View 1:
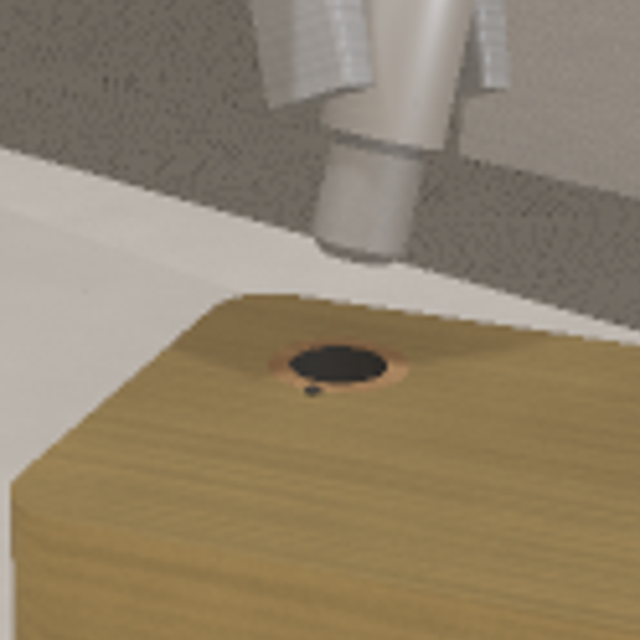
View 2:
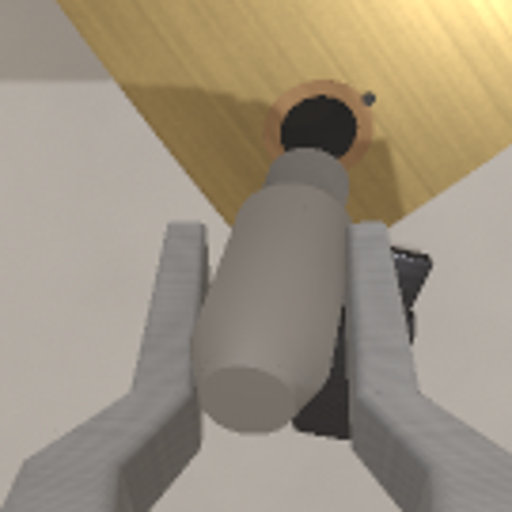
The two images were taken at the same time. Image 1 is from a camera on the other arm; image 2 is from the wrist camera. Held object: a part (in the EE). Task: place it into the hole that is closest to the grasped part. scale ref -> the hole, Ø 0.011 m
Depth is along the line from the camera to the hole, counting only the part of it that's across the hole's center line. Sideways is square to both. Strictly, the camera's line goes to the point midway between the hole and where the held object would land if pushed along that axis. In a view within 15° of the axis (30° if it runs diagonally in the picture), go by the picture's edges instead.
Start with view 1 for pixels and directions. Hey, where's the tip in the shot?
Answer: (354, 259)

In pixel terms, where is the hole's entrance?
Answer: (338, 364)

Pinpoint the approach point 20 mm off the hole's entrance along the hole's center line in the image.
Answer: (341, 194)

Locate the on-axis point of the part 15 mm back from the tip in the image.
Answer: (382, 128)

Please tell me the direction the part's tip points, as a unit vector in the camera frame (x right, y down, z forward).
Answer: [-0.21, 0.98, -0.01]

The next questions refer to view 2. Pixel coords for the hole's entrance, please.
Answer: (318, 130)

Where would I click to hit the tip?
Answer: (309, 177)

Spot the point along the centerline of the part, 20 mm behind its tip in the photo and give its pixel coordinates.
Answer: (287, 259)

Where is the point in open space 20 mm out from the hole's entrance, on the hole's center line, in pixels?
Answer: (348, 192)

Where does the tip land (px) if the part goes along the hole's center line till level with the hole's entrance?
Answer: (295, 142)

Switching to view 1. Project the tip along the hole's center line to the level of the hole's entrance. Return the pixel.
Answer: (353, 353)

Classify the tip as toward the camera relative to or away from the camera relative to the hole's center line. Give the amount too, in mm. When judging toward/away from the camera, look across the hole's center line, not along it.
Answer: 3 mm away

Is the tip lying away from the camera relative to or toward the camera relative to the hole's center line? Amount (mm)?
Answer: 3 mm away

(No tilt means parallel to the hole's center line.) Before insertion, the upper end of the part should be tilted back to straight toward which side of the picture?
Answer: Left

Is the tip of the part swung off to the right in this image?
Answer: No.

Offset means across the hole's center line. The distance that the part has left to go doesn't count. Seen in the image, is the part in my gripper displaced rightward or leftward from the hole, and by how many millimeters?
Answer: Rightward, 2 mm

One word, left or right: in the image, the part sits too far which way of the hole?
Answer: right

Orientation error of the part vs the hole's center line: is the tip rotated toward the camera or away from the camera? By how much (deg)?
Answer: 14 degrees toward

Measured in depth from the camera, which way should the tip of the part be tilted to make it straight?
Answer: Away from the camera
